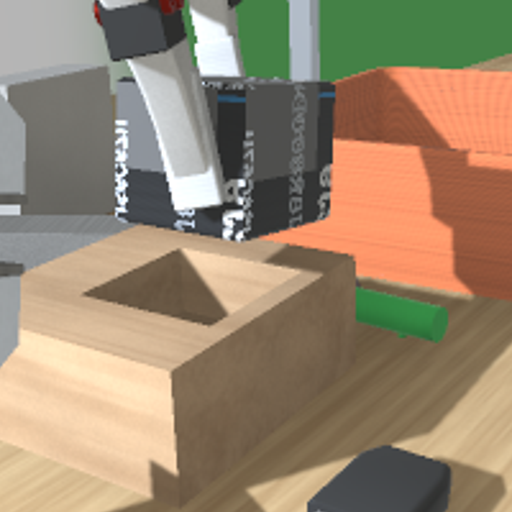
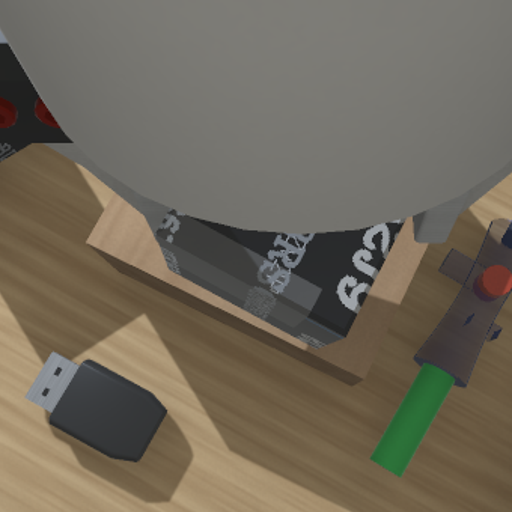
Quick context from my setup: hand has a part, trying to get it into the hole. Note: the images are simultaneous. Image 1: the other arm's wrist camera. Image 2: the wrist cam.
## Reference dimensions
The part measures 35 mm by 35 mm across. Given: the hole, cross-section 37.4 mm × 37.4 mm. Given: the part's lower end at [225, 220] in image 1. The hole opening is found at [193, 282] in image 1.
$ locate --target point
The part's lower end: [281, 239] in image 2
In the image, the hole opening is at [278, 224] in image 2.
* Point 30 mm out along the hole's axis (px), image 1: [185, 158]
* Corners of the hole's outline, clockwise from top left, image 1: [79, 294], [180, 247], [302, 271], [210, 326]
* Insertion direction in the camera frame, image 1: [0.04, 0.96, 0.28]
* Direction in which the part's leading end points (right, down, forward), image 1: [-0.03, 0.98, 0.18]
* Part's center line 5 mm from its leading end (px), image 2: [284, 233]
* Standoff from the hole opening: 15 mm
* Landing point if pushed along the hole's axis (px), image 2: [282, 257]
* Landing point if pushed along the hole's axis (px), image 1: [228, 281]

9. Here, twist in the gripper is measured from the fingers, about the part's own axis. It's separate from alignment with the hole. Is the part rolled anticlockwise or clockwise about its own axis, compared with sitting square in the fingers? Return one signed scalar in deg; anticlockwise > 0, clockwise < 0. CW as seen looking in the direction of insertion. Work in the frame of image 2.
-28

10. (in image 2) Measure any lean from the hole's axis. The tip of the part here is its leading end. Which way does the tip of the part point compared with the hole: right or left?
Left

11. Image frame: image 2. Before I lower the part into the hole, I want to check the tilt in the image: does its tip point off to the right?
No

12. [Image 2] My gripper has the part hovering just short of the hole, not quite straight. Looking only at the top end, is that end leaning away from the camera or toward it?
Toward the camera.

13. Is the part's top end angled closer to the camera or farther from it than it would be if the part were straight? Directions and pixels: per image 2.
It's angled closer to the camera.

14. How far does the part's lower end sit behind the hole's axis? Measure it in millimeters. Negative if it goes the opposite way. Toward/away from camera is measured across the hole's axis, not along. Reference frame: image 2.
-8

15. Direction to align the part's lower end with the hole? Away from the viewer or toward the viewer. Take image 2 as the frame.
Away

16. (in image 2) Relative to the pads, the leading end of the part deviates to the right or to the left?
Left

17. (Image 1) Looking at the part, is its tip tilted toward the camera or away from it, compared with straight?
toward
